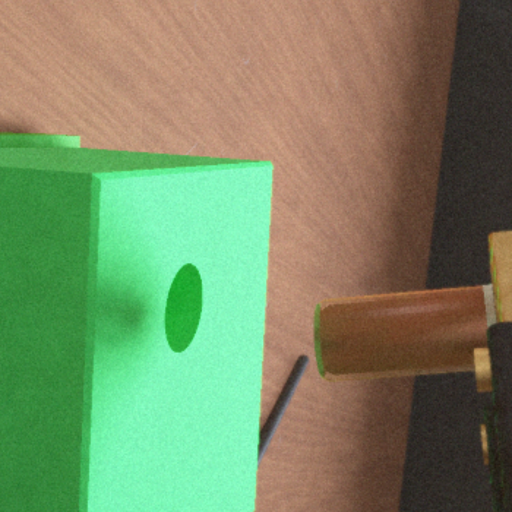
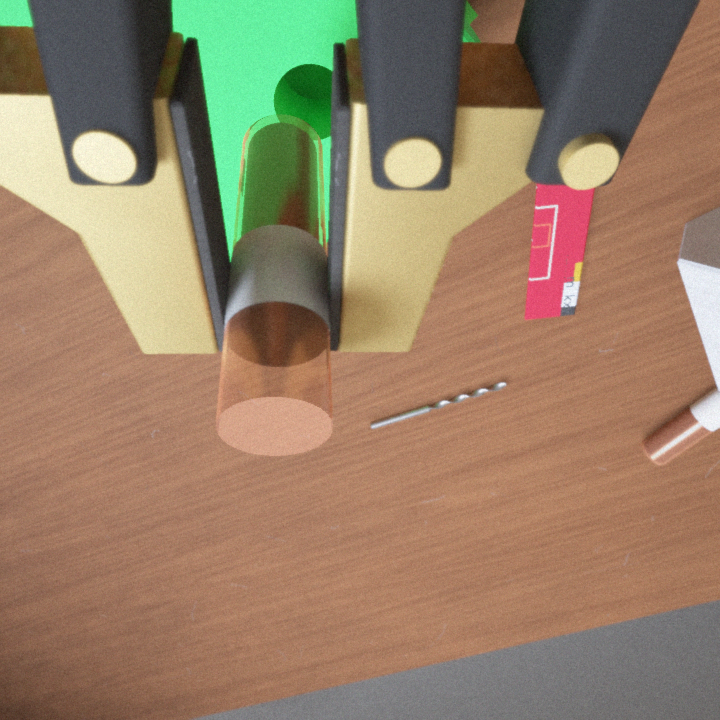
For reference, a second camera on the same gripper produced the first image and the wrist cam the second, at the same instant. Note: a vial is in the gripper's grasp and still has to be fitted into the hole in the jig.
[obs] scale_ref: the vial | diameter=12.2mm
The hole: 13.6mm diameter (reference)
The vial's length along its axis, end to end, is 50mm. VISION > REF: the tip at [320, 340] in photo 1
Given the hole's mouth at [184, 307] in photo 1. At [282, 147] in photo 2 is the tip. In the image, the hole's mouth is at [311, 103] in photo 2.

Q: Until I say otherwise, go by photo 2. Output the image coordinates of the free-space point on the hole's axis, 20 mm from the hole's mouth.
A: [308, 149]

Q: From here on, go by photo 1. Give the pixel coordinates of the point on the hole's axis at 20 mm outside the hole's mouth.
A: [311, 321]

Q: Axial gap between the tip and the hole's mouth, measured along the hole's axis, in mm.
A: 21.0 mm

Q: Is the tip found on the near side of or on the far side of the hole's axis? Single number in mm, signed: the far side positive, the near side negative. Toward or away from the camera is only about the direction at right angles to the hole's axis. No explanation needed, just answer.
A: 2.8

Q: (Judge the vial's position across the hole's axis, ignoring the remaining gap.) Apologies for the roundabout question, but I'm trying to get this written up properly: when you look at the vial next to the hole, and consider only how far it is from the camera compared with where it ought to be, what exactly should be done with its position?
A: Move it closer to the camera

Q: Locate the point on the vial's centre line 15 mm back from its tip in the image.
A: [420, 332]

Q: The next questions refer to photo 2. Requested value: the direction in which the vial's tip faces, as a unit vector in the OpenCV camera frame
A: [-0.06, -0.80, 0.59]

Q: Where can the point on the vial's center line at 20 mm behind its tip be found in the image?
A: [280, 235]

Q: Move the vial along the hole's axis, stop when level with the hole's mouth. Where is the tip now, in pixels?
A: [290, 99]

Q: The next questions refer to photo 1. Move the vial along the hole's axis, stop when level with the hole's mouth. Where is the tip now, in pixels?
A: [189, 326]

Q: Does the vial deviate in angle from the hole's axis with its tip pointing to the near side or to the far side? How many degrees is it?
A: 5° to the near side

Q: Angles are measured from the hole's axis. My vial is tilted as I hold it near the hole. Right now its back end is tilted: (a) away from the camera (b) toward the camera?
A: a

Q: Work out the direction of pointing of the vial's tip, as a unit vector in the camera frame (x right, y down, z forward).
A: [-0.99, 0.09, 0.07]

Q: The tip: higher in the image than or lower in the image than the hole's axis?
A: lower
